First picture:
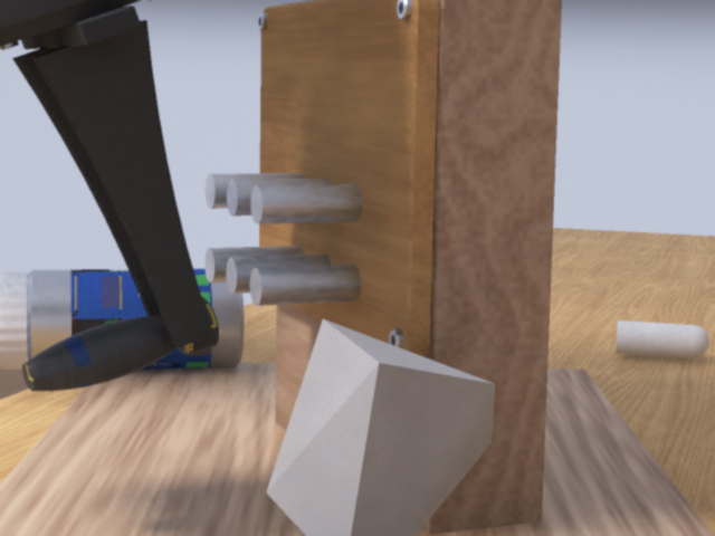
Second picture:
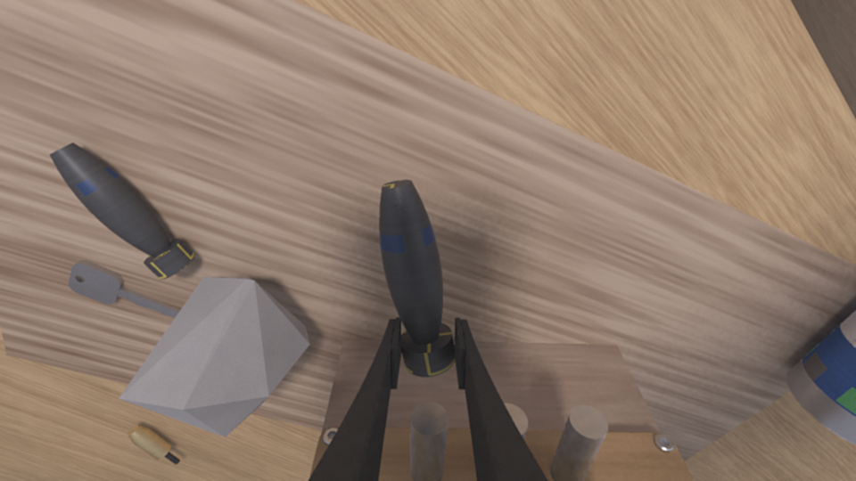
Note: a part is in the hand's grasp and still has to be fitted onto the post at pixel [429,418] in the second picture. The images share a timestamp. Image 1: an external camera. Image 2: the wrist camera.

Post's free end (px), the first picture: (255, 286)
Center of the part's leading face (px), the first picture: (206, 321)
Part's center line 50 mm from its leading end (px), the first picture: (53, 369)
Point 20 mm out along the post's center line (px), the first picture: (192, 289)
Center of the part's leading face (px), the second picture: (430, 359)
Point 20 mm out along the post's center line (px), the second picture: (431, 377)
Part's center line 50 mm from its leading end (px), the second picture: (402, 211)
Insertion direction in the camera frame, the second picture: [-0.03, 0.83, 0.55]
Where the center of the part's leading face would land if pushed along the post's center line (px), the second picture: (428, 391)
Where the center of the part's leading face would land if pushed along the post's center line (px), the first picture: (255, 318)

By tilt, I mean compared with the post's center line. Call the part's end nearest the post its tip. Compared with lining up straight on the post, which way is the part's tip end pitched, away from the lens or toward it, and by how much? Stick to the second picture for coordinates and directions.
Toward the lens, 12°

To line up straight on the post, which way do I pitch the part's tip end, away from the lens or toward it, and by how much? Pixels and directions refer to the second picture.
Away from the lens, 12°

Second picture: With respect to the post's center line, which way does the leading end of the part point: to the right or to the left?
Right

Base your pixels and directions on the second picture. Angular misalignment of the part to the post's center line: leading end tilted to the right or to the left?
Right

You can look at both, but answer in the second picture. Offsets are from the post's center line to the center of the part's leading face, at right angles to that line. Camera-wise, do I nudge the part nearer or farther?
nearer

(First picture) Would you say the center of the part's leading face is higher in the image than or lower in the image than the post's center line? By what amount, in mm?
Lower, 10 mm
